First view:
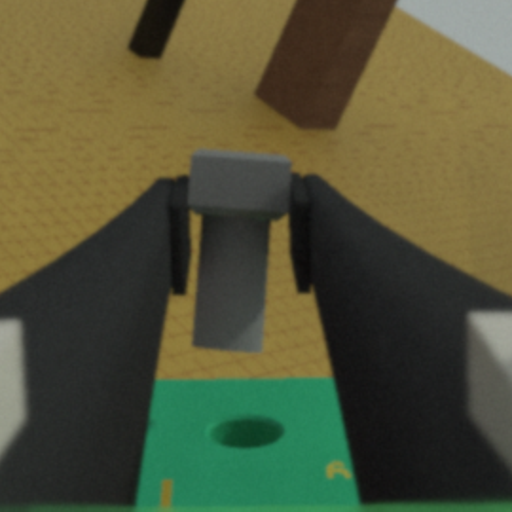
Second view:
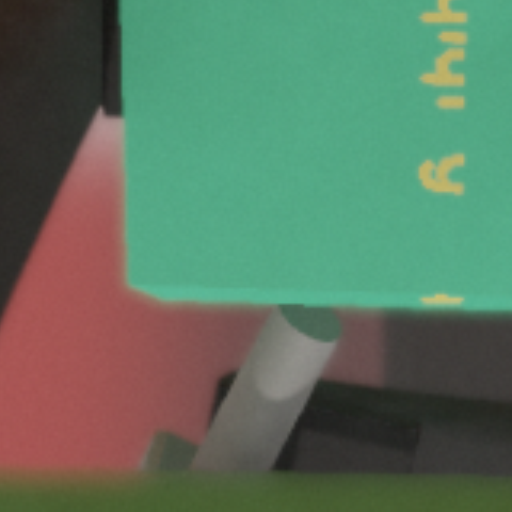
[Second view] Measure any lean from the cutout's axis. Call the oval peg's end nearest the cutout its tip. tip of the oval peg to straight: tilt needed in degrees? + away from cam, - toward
-4.4°

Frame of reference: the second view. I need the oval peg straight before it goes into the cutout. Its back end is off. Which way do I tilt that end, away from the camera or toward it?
Away from the camera.

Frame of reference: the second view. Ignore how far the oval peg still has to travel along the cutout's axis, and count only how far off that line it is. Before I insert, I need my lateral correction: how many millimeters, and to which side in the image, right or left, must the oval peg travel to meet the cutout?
3 mm, right

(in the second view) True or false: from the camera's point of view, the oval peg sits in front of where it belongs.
False

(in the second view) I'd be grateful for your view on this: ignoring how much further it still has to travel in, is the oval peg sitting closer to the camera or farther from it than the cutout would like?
farther

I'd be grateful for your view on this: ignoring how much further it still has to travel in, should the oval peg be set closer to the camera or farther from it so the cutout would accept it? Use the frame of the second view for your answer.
closer

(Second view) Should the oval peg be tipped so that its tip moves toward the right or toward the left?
Its tip should move toward the left.
